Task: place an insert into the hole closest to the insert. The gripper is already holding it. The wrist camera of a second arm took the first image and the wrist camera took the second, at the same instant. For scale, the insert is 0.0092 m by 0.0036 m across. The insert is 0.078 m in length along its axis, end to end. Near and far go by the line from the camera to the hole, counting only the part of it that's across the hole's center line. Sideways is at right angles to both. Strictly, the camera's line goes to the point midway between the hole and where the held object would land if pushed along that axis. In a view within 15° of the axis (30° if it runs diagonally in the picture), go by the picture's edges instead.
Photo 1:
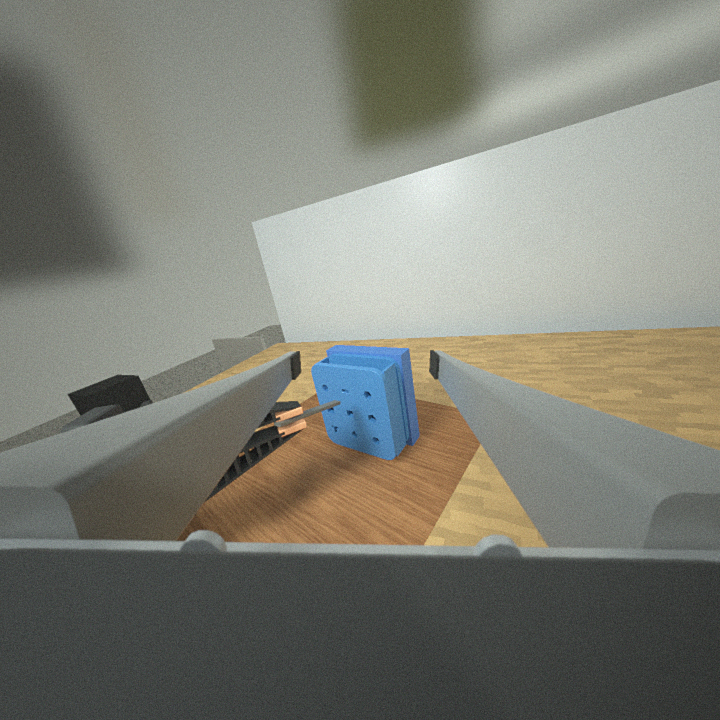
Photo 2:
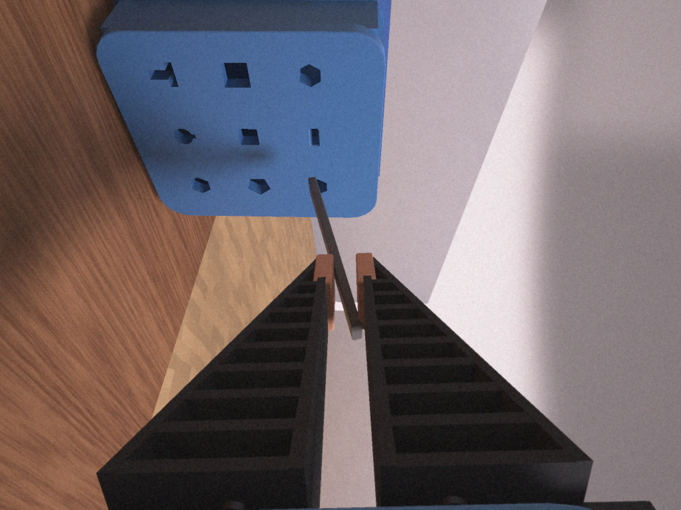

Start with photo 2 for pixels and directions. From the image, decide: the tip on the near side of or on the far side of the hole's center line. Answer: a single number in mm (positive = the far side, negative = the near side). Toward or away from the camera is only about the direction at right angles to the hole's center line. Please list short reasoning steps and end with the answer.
Photo 2: tip at (312, 185), hole at (314, 137)
Photo 1: tip at (337, 402), hole at (345, 391)
Let g be the gap along the axis, d the offset away from photo 2's camera, and s the offset to the right in photo 2
s ≈ 1.5 mm
In photo 2 it looks 20.5 mm out along the axis: 0.62 g + 0.78 d = 20.5
In photo 1 it looks 13.7 mm out along the axis: 0.75 g - 0.47 d - 0.46 s = 13.7
Solving: g = 23.8 mm, d = 7.4 mm
Final answer: 7.4

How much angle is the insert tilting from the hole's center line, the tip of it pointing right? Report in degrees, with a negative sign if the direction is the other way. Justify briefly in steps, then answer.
Tip at (312, 185)
50 mm back along its center line: (338, 271)
If it were straight, that would be at (303, 276)
The difference has a component of 33.9 px right
At about 2.63 px/mm, that's 33.9 / 2.63 = 12.9 mm
Its rear end leans asin(12.9 / 50) = 15° that way, so its tip points left
Final answer: -15

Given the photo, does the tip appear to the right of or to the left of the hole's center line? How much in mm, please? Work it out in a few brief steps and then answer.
Tip at (312, 185), hole at (314, 137)
Gap along the axis ≈ 23.7 mm
Pushed straight in, it lands at (316, 150)
Its miss has a component of 3.2 px right
Scale that way ≈ 2.13 px/mm
Offset = 3.2 / 2.13 = 1.5 mm
Final answer: 1.5 mm right

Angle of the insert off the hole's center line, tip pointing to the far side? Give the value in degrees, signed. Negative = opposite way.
4
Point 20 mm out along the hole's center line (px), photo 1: (334, 399)
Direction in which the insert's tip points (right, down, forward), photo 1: [0.61, -0.13, 0.78]
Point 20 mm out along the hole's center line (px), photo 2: (311, 166)
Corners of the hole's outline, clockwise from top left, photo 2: (309, 129), (317, 129), (318, 145), (310, 145)
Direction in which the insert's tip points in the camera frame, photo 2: [-0.24, -0.75, 0.62]
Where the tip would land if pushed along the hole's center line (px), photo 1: (350, 391)

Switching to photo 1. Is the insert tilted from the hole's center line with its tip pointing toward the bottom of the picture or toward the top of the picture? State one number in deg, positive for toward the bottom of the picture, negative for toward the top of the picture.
13
